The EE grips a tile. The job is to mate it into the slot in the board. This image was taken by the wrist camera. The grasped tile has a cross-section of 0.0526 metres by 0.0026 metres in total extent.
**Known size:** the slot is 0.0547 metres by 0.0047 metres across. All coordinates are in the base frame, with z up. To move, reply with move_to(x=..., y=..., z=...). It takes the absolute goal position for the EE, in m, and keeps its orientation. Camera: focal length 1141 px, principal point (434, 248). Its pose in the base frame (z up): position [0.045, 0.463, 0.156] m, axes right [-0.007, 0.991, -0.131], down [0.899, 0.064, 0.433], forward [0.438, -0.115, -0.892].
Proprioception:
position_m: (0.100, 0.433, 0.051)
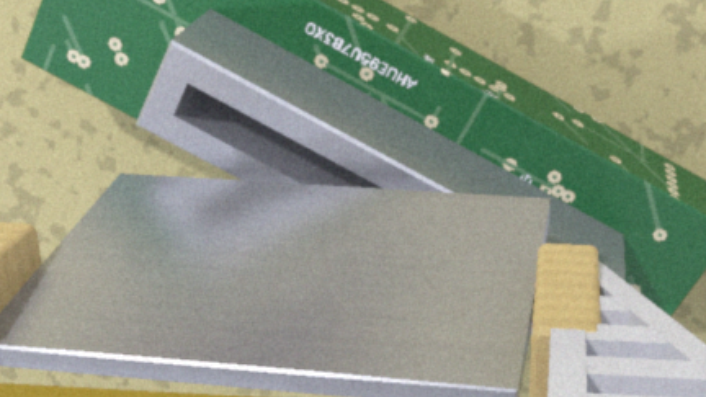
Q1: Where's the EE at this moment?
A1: (0.100, 0.433, 0.051)
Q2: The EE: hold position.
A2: move_to(x=0.100, y=0.433, z=0.051)
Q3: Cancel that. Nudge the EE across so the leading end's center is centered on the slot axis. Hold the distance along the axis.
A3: move_to(x=0.103, y=0.438, z=0.051)
